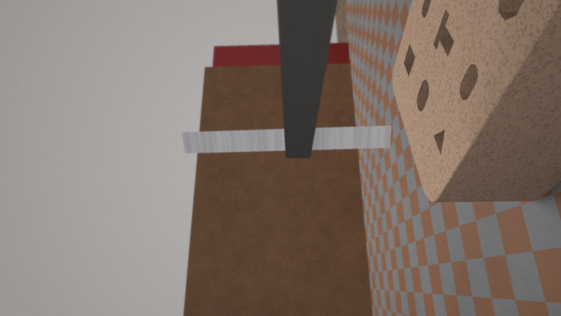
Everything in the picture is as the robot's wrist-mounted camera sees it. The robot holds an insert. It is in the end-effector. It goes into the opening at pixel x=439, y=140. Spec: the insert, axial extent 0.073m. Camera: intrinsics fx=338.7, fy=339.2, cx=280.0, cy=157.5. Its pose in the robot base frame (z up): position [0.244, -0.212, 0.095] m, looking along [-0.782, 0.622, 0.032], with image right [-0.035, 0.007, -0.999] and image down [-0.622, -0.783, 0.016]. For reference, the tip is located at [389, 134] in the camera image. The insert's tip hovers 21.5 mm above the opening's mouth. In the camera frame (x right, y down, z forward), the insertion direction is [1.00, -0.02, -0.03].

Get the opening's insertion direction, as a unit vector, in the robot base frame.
[0.00, 0.00, -1.00]
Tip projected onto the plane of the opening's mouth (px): [451, 133]
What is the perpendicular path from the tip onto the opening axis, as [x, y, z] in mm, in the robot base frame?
[-8.6, 4.6, 0.0]
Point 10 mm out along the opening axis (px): [412, 140]
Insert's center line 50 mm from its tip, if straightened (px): [246, 137]
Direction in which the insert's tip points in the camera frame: [1.00, -0.02, -0.08]
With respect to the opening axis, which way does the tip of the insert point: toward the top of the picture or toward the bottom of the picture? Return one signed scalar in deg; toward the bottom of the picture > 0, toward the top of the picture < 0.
-1
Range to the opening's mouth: 14.1 cm
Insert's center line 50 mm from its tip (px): [248, 139]
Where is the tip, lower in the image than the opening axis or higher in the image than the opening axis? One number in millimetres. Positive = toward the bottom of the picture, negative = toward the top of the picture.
-2
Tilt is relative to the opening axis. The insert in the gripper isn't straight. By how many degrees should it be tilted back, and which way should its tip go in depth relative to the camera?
3°, tip away from the camera
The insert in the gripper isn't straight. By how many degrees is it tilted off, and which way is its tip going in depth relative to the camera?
3°, tip toward the camera
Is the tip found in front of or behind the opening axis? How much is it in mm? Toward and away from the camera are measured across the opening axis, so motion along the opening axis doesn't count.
In front, 9 mm
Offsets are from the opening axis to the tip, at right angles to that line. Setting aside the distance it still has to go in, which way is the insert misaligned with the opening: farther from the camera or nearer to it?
Nearer
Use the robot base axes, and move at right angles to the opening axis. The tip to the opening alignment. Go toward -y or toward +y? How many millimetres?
+y, 5 mm
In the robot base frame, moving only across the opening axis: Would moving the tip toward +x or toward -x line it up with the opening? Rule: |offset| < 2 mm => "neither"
-x
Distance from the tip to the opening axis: 10 mm
